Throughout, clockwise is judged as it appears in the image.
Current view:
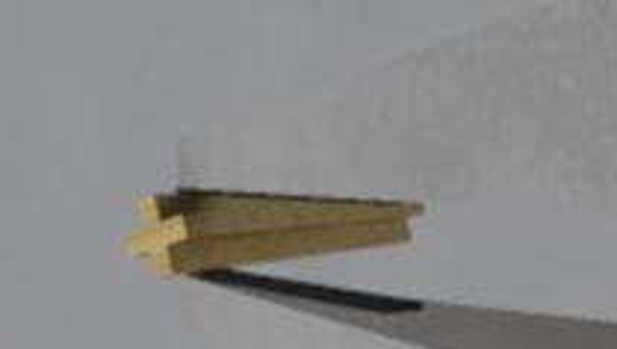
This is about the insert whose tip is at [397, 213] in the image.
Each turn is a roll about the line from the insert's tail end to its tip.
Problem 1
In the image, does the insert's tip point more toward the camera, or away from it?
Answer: Away
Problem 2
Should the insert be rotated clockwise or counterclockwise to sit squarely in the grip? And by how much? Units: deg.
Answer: Clockwise, 17°
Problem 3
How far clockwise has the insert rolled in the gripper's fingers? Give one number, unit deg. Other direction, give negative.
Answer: -17
